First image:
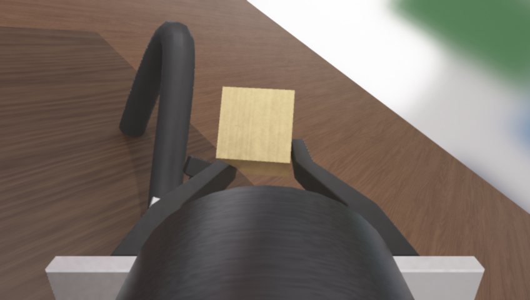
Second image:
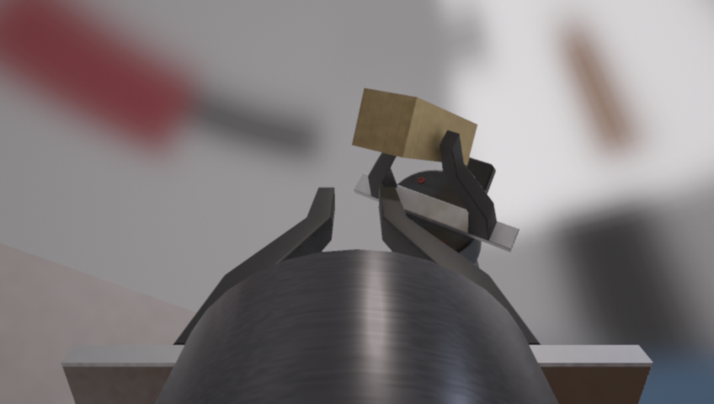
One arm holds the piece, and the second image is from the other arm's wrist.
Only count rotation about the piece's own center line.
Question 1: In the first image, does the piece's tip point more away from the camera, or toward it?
away
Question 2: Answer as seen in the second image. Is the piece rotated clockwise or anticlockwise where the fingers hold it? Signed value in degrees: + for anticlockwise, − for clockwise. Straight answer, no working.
4
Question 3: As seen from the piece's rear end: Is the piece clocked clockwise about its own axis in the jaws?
yes
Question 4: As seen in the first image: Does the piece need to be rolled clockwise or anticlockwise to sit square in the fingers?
anticlockwise
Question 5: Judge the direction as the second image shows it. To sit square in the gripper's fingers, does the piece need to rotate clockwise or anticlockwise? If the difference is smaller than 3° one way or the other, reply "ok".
clockwise
